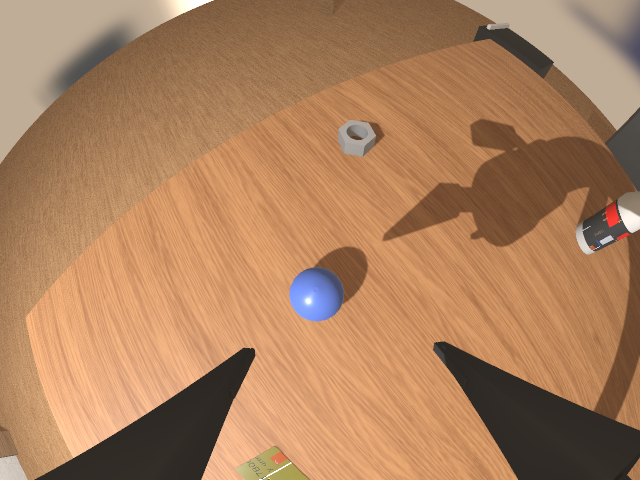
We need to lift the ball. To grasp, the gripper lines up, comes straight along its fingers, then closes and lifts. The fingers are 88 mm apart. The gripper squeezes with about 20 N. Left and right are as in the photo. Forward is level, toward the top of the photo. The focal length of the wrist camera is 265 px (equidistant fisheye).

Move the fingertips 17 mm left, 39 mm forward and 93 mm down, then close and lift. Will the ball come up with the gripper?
Yes.
